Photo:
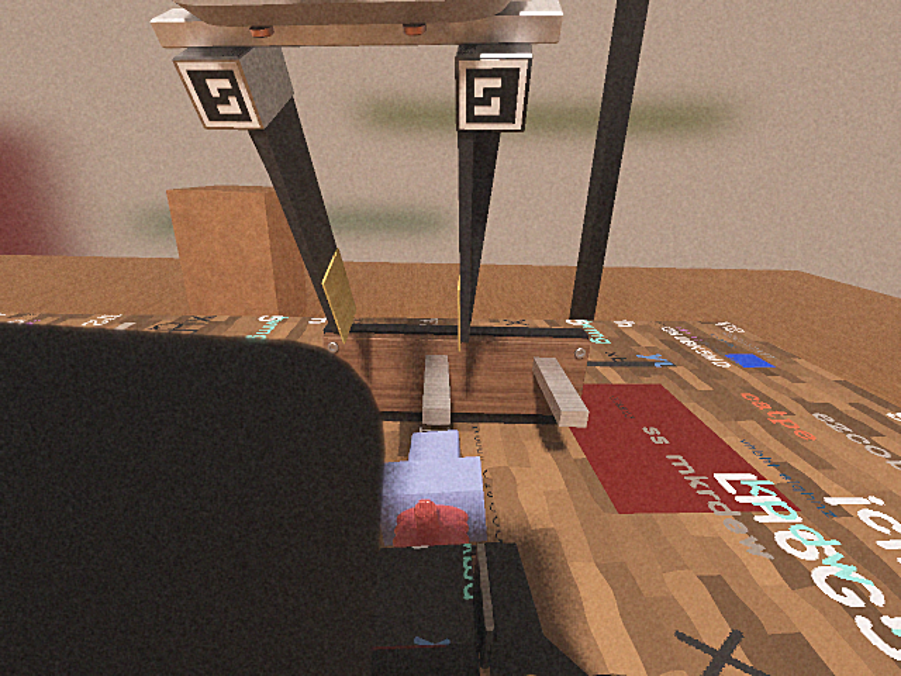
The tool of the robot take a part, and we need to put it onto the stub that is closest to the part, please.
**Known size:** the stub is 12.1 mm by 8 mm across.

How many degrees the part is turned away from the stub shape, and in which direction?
7.4° counterclockwise
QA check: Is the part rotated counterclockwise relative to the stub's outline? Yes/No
Yes
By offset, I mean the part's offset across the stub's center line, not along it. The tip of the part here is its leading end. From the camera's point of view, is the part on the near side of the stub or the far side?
The near side.
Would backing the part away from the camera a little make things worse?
No
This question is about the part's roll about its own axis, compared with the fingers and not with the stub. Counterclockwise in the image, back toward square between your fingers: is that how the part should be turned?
No
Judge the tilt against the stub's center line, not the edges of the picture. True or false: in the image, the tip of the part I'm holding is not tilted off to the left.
True
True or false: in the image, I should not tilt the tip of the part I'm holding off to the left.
False
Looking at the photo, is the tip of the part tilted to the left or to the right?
To the right.
